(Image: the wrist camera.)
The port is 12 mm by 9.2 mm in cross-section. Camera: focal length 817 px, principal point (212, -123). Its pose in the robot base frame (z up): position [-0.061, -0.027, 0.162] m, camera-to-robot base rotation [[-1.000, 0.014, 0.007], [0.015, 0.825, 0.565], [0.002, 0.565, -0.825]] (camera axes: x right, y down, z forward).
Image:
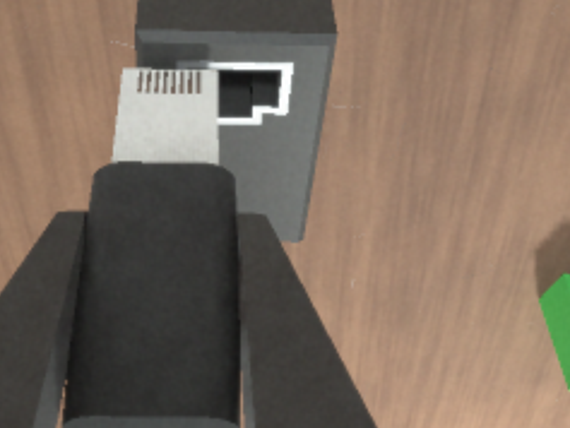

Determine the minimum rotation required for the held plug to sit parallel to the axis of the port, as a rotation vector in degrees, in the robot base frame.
[0, 0, 0]
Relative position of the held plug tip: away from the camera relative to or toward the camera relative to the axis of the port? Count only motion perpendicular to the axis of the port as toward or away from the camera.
toward
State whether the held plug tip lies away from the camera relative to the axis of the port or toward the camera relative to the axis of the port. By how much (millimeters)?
1.4 mm toward
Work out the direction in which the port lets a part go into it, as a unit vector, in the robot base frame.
[0.00, 0.00, -1.00]
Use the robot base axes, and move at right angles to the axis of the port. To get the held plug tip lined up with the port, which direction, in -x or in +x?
-x
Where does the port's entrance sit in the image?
(233, 88)
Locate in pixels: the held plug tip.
(170, 86)
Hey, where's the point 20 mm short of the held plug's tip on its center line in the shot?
(162, 234)
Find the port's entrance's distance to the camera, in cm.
10.7 cm
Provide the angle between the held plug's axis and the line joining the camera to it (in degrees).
49
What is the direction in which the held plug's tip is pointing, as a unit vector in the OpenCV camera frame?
[0.00, -0.56, 0.83]
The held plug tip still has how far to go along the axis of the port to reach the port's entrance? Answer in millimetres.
1.0 mm
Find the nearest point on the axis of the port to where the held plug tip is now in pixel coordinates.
(233, 94)
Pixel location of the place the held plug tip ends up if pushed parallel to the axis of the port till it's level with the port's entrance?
(170, 80)
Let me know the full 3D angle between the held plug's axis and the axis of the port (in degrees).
0
